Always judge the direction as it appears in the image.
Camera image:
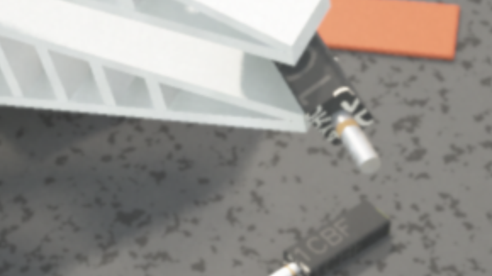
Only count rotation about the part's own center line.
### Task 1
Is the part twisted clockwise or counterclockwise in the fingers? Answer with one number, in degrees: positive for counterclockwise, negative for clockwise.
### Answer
20

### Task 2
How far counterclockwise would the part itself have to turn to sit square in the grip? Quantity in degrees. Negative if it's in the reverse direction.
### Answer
-20
